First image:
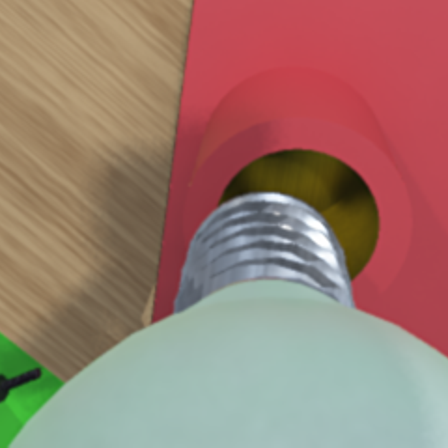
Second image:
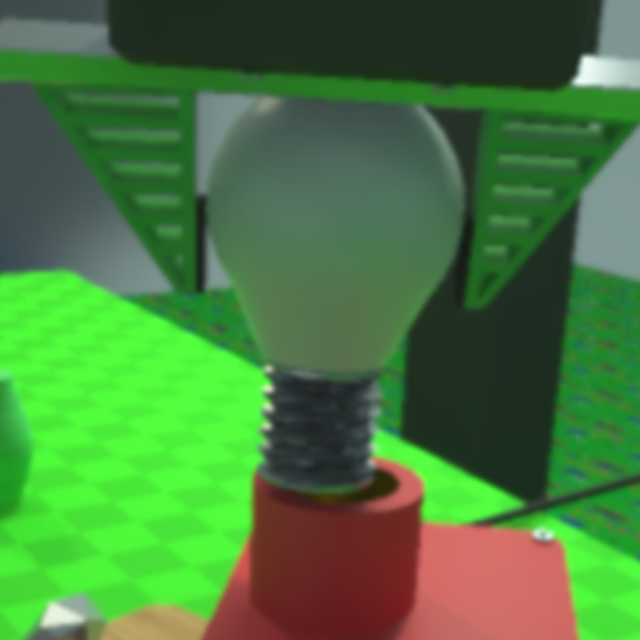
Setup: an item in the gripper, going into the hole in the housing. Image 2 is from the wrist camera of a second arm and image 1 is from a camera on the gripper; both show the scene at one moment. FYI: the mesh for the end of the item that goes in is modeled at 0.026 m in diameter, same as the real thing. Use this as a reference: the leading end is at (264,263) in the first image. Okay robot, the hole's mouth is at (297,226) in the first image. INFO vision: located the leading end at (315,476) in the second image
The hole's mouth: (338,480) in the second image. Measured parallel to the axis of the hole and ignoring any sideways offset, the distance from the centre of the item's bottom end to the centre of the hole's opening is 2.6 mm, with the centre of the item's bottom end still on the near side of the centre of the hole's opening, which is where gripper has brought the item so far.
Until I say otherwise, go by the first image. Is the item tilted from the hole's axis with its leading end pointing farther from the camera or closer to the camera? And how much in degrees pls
4 deg farther
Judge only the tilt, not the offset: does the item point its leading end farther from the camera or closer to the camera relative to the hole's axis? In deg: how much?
4 deg farther
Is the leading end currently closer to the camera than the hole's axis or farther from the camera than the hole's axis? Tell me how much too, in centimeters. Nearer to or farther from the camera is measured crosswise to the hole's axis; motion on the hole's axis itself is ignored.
0.50 cm farther
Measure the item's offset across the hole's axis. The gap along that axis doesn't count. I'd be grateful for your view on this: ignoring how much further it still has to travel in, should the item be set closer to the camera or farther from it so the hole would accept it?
closer
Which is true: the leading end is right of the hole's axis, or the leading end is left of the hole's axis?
Left
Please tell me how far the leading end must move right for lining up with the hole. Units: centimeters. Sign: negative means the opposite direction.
0.55
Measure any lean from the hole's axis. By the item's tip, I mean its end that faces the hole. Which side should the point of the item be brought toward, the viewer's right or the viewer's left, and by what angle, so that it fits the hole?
The viewer's right, 2°
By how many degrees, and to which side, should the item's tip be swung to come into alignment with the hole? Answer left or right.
2 degrees, right
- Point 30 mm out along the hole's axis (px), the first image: (305,364)
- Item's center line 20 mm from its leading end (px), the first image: (266,346)
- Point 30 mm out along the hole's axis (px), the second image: (345,348)
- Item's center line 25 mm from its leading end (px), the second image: (323,363)
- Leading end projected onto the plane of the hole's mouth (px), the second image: (314,488)
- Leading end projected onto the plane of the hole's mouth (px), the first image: (264,253)
